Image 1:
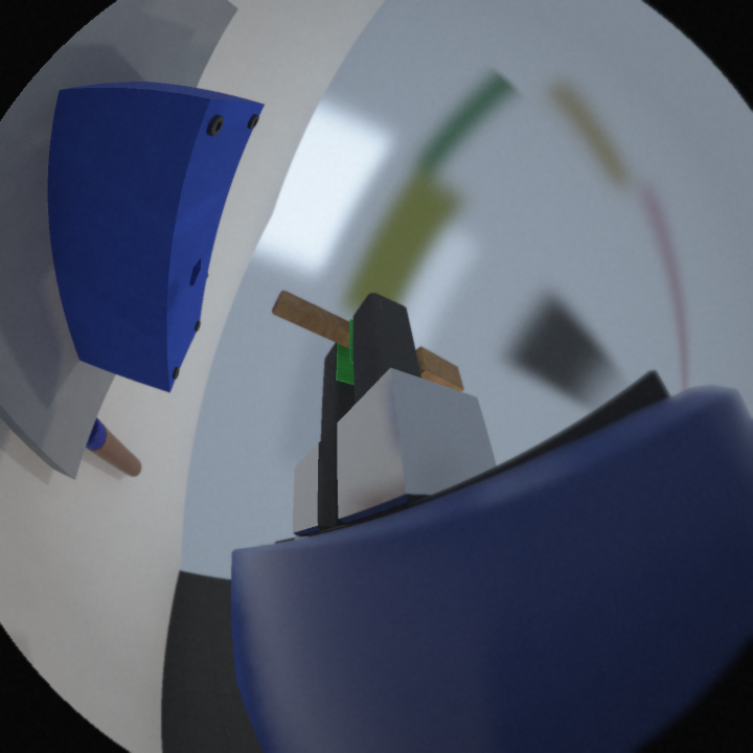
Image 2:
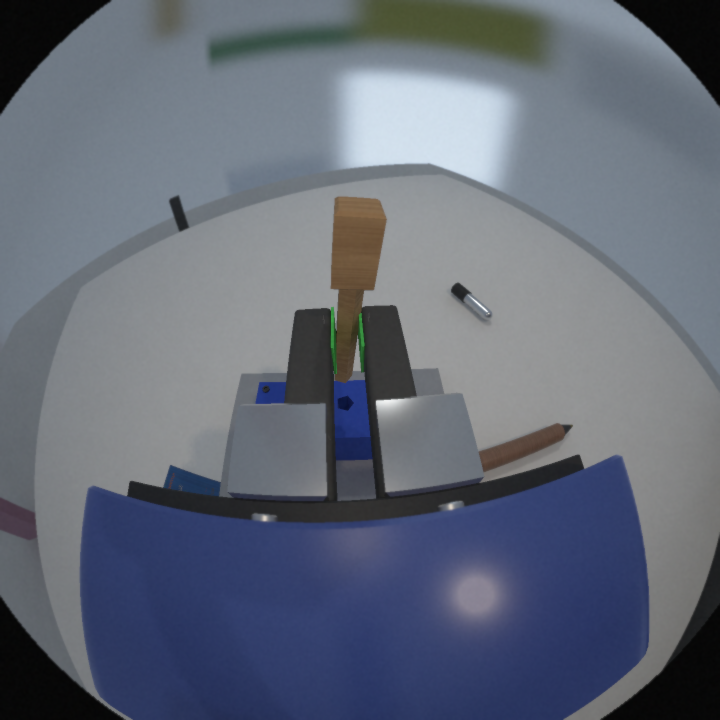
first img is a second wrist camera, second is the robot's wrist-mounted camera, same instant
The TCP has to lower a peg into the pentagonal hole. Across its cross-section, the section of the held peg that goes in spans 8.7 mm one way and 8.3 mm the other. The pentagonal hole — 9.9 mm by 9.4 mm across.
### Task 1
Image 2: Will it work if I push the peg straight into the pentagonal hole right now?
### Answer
Not yet. Swing the peg's rear end 5° left and 2° farther from the camera, pivoting on its tip. Shift the peg 1.0 mm farther from the camera. Then slide it straight in.

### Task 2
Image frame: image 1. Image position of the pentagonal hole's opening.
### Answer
(195, 273)

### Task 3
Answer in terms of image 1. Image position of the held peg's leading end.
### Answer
(275, 302)

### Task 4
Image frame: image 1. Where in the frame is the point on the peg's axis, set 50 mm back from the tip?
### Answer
(397, 359)

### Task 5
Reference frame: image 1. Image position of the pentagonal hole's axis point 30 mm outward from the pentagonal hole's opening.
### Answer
(279, 301)

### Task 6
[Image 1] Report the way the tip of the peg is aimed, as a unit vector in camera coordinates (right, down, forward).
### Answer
[-0.80, -0.35, -0.49]

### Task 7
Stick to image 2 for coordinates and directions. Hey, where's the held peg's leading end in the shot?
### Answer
(342, 376)

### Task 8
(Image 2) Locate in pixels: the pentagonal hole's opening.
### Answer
(344, 403)

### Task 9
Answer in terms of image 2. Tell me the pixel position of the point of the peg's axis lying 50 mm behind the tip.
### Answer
(349, 294)

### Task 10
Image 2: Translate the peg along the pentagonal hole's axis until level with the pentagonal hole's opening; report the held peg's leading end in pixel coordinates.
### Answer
(345, 404)

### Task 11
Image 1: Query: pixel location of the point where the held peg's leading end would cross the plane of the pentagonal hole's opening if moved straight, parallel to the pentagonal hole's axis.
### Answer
(194, 274)
